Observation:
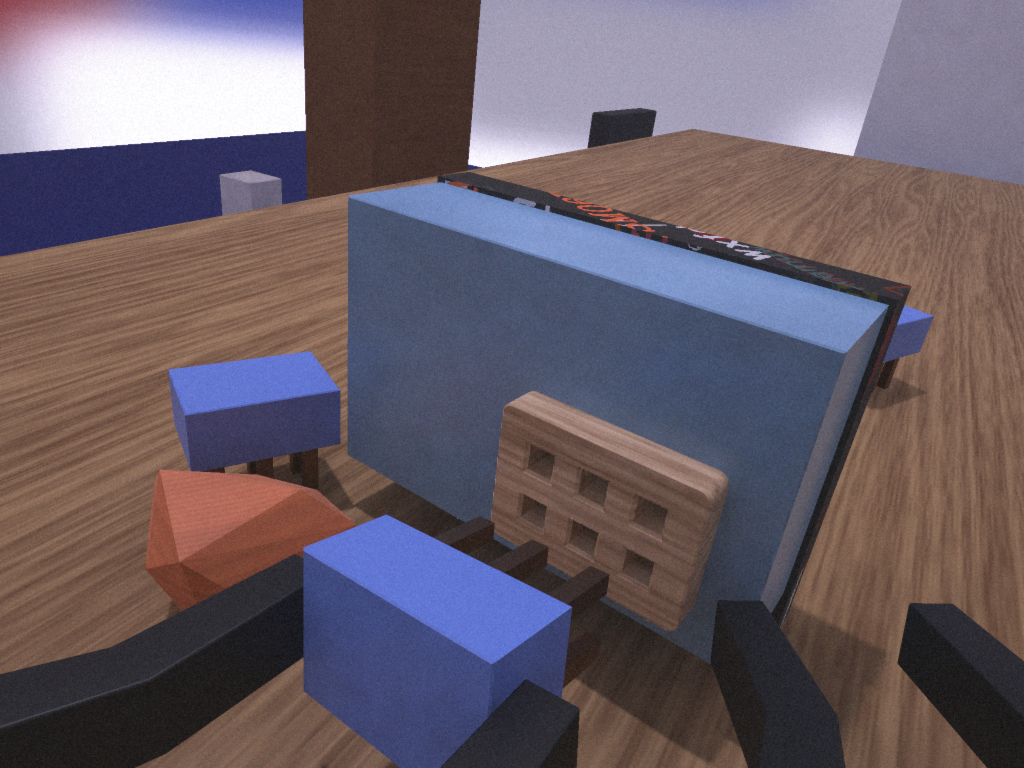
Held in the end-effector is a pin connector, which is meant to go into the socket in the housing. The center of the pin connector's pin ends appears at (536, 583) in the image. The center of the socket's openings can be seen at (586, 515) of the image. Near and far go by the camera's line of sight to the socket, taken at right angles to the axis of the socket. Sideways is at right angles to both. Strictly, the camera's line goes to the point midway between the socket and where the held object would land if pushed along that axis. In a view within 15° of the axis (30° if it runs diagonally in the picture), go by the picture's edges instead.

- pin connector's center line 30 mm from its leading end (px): (409, 663)
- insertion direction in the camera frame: [0.59, -0.30, 0.74]
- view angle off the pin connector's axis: 44.6°
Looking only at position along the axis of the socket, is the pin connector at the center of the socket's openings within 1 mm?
no
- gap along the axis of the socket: 18.0 mm
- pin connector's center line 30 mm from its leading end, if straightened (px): (416, 691)
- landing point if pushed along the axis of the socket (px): (589, 535)
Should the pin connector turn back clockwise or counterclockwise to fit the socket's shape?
clockwise
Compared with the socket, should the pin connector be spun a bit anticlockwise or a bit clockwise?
clockwise
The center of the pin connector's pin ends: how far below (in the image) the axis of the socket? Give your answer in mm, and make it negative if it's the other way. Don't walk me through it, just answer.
3.2
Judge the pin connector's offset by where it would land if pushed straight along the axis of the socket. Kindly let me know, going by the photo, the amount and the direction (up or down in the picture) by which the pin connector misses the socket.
Down, 3.2 mm
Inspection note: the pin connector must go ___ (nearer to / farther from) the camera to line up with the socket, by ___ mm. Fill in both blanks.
Nearer to, 2.8 mm
